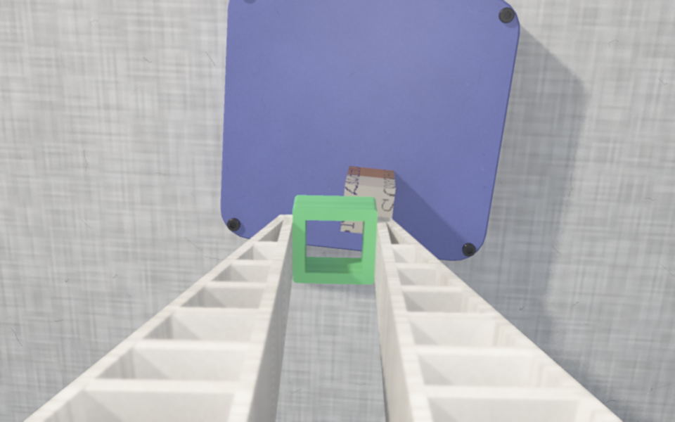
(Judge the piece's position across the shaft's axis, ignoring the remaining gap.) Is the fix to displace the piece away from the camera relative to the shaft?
No
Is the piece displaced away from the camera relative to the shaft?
Yes
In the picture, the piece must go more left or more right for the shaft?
More right
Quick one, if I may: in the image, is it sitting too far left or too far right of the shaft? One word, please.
left
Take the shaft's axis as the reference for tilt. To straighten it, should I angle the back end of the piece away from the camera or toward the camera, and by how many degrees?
Toward the camera, 6 degrees
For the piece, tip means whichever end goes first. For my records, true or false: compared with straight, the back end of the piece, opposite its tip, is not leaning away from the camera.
False
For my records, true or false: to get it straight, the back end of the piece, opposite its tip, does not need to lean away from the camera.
True
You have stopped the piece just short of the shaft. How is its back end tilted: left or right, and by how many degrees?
Right, 4°
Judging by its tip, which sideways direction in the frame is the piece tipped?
Left
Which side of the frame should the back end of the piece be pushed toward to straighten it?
Left
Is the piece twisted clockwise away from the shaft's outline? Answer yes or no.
No
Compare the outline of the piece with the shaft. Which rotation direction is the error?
Counterclockwise
